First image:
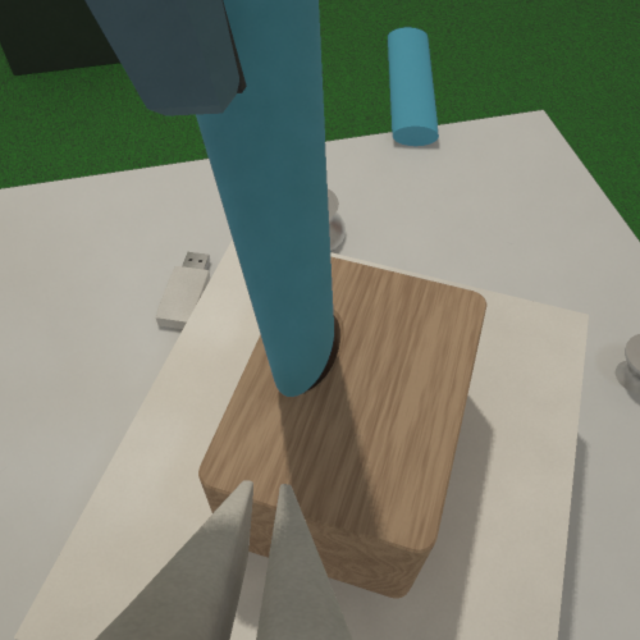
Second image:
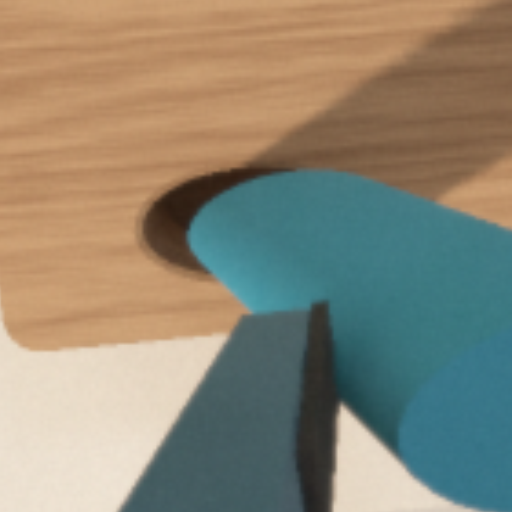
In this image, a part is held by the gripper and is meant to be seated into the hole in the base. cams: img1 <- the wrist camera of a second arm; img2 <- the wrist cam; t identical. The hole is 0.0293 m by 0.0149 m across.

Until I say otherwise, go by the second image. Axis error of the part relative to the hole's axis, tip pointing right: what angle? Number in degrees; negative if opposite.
-10

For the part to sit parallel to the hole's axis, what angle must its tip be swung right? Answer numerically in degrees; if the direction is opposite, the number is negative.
10

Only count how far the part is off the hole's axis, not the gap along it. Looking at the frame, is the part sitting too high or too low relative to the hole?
Too high

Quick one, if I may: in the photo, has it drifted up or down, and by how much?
Up, 0.7 mm

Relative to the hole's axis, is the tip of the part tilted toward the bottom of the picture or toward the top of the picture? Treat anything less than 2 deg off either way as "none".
none

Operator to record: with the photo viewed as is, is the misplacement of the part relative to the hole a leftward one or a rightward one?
Rightward

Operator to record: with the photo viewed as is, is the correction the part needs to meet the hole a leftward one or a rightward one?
Leftward

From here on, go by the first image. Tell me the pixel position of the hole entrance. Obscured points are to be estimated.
(311, 347)

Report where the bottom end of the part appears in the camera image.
(303, 346)

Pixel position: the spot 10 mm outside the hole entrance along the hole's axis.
(311, 326)

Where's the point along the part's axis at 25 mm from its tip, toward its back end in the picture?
(296, 298)

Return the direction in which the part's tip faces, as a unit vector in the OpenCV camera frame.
[0.04, 0.40, 0.92]

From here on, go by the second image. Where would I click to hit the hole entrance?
(247, 222)

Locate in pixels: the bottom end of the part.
(296, 226)

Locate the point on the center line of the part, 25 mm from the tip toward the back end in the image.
(335, 249)

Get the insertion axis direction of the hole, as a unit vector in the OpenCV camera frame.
[-0.07, -0.27, 0.96]

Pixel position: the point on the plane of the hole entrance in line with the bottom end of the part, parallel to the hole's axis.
(296, 217)

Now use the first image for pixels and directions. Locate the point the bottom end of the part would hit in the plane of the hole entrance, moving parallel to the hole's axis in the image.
(304, 367)

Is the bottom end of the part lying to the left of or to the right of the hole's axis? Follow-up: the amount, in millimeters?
2.0 mm left

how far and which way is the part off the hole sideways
2.0 mm left
